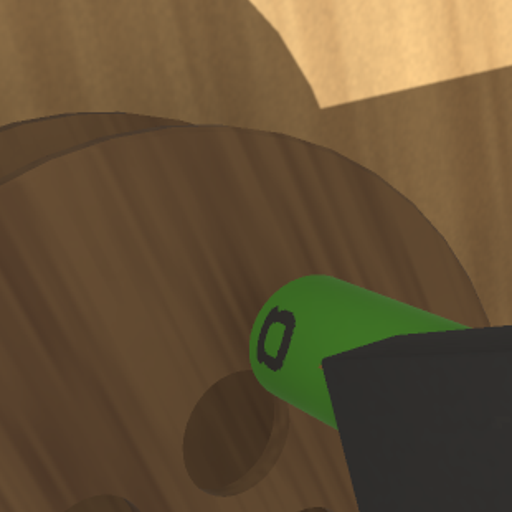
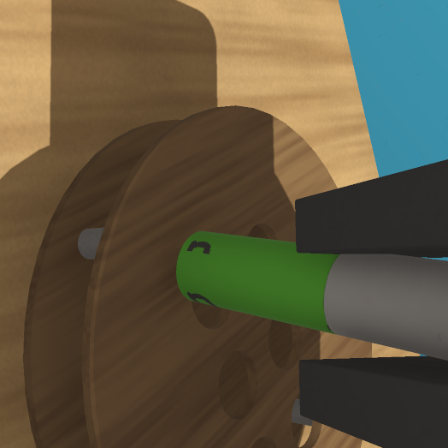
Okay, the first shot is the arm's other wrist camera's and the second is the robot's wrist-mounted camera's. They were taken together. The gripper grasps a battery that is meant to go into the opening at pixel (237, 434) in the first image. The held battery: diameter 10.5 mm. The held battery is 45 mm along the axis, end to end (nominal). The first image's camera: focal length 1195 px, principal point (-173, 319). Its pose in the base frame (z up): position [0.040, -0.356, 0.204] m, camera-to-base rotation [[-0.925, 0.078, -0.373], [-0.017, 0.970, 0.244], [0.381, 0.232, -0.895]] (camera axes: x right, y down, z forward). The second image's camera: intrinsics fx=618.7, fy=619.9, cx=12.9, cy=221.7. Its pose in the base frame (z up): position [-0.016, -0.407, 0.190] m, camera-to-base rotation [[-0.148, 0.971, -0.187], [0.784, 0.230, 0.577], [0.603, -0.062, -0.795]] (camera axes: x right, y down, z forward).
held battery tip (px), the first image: (304, 336)
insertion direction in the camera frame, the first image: [-0.38, -0.23, 0.90]
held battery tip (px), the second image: (196, 265)
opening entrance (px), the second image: (212, 294)
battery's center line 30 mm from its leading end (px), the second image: (423, 305)
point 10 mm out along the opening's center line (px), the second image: (270, 296)
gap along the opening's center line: 3 mm
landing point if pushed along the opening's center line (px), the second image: (178, 265)
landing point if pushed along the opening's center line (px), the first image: (275, 327)

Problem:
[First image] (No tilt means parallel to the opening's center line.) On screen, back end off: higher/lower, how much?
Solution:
Lower, 5°

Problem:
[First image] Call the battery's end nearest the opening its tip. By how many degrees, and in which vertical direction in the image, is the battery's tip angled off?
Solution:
5° up

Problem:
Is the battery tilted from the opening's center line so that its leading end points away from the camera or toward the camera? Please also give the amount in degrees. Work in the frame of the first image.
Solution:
away, 7°

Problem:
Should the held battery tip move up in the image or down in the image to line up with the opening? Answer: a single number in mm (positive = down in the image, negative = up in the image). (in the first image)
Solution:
9

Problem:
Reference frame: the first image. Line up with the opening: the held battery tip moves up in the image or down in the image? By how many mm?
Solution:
down, 9 mm

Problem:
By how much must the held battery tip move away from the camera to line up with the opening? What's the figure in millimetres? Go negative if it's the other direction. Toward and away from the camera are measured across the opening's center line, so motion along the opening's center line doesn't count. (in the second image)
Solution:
8

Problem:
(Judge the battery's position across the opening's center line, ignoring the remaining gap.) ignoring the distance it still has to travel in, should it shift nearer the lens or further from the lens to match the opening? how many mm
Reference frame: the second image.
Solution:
further from the lens, 8 mm
